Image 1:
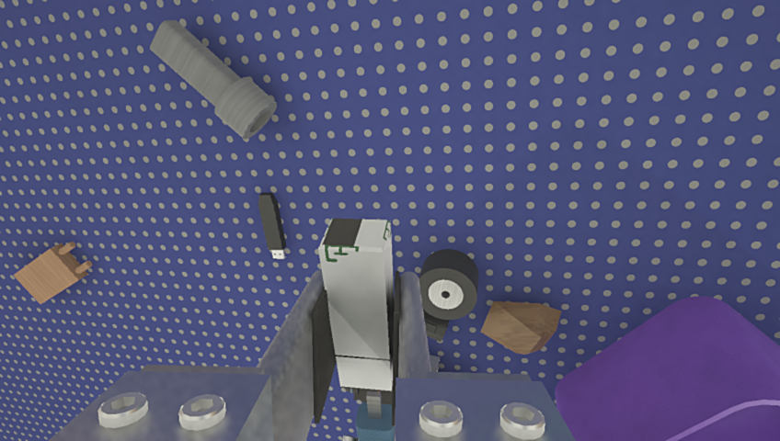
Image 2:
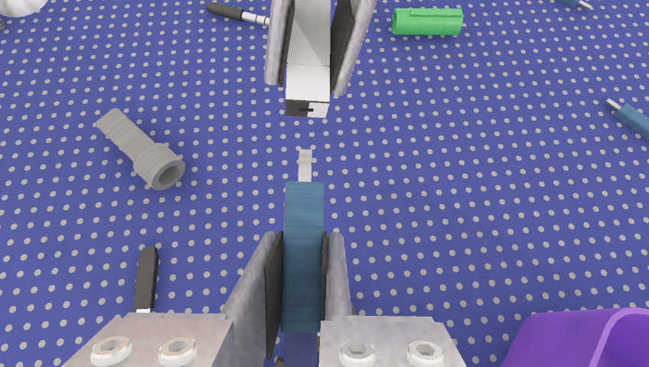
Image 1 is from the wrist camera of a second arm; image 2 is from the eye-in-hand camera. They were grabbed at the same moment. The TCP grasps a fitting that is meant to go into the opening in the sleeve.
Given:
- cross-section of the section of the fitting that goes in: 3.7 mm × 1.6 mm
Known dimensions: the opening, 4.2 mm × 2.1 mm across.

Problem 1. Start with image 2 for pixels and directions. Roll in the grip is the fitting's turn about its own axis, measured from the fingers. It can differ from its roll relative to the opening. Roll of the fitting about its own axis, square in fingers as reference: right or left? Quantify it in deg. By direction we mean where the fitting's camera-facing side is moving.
right, 8°
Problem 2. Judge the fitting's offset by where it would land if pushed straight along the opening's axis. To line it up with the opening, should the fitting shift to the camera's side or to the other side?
the camera's side
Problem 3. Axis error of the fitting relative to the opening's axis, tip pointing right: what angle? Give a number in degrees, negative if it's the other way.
0
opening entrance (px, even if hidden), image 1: [369, 371]
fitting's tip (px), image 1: [373, 393]
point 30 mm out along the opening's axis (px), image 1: [375, 437]
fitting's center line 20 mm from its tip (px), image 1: [377, 434]
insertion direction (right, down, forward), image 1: [-0.04, -0.83, -0.56]
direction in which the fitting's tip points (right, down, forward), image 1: [-0.04, -0.83, -0.56]
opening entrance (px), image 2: [306, 109]
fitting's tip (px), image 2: [305, 149]
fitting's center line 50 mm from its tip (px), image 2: [300, 329]
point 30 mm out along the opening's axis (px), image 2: [304, 209]
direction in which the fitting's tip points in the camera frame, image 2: [0.01, -0.97, 0.22]
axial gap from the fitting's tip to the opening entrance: 11.9 mm
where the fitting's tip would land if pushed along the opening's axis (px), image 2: [306, 112]
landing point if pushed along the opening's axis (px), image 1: [370, 365]
